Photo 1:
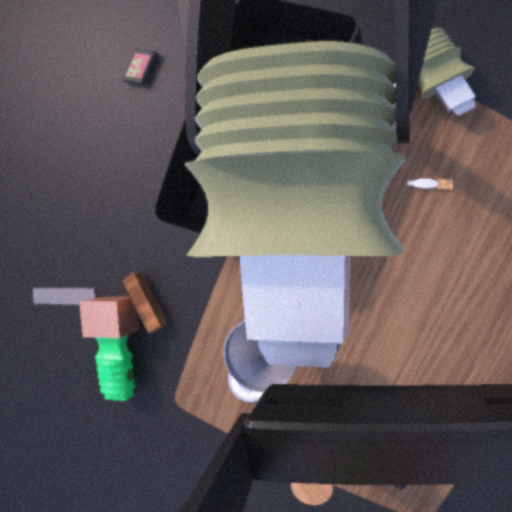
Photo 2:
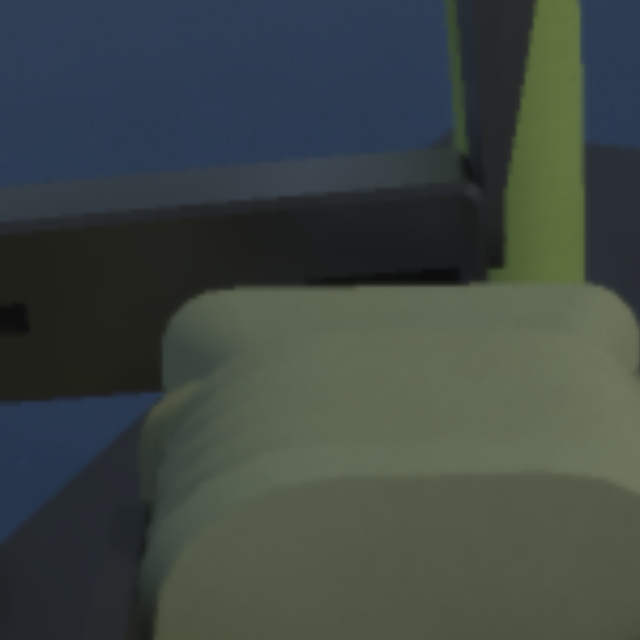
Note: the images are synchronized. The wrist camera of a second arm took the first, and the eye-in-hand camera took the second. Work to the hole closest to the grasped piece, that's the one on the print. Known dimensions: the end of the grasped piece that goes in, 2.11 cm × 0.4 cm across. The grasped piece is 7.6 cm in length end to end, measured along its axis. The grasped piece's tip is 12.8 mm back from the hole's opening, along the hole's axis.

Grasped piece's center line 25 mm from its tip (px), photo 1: (296, 269)
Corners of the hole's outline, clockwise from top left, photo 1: (270, 397), (345, 398), (343, 405), (266, 404)

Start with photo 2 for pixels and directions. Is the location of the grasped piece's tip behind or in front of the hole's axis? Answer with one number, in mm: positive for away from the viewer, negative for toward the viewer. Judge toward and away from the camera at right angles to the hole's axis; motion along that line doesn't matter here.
-4.1

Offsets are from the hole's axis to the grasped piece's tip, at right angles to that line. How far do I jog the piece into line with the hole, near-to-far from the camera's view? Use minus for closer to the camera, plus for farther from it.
+4.1 mm
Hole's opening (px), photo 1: (305, 401)
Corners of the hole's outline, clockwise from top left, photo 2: (304, 279), (459, 266), (461, 298), (307, 311)
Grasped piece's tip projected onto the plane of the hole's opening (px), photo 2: (381, 261)
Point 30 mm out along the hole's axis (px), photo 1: (299, 296)

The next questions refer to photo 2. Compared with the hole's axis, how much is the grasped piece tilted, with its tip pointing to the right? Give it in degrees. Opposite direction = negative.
+0.9
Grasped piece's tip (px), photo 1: (299, 363)
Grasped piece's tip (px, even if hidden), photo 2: (388, 297)
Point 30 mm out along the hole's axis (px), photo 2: (400, 384)
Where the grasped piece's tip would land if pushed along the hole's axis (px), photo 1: (303, 407)

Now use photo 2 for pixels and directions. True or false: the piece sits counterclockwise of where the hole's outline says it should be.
False.
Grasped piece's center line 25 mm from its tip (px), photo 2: (399, 380)
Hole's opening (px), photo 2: (383, 289)
